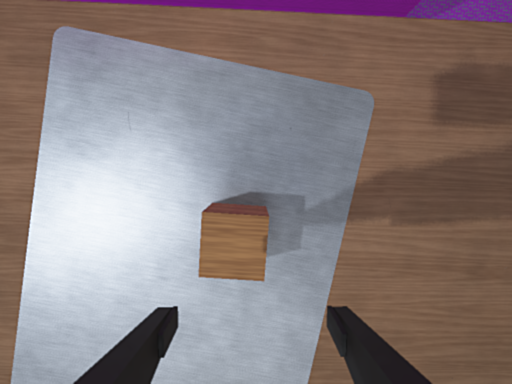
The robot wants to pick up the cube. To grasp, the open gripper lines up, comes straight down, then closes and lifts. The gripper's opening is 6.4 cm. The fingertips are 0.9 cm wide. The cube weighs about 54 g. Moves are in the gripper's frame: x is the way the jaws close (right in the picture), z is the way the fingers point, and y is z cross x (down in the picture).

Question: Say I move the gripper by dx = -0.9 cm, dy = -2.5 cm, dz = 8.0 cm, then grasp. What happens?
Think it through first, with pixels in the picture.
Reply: Open fingertips: (196, 220) and (284, 220)
Their height above the table: 2.7 cm
Way in: clear.
The fingers overlap it by 1.8 cm from their tips.
Width at the pads: 4.4 cm
Once gripped, the pads press on it about 5° from head-on.
Weight: about 54 g
Center of mass: (235, 238), 1.5 cm horizontally from the middle of where it's gripped
The pads can hold that.
Answer: It's held firmly, and lifts cleanly.

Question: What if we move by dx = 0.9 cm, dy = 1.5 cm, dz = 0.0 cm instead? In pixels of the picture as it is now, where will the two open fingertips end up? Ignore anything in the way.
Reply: (201, 348) and (346, 347)

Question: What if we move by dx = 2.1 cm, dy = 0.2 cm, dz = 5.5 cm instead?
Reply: (235, 270) and (334, 270)
